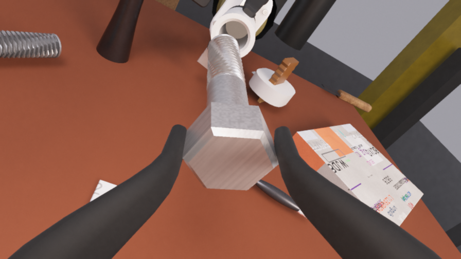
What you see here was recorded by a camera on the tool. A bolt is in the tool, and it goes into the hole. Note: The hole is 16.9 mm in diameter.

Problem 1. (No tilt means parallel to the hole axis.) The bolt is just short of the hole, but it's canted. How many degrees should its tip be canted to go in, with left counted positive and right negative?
-7°
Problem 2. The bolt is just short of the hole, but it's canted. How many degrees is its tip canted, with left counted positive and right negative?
+7°
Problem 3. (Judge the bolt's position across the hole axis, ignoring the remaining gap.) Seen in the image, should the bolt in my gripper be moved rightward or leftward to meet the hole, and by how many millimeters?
Rightward, 3.1 mm
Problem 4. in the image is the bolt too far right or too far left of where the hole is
too far left
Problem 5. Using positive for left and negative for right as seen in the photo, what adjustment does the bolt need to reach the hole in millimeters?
-3.1 mm
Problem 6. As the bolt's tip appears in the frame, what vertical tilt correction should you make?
Tip tilted down
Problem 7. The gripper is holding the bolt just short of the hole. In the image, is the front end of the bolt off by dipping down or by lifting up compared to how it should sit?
up
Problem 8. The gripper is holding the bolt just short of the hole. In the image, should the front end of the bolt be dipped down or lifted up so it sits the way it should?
down
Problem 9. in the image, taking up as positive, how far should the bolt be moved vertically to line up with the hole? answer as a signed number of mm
+2.2 mm
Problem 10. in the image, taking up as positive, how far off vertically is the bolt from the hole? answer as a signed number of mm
-2.2 mm
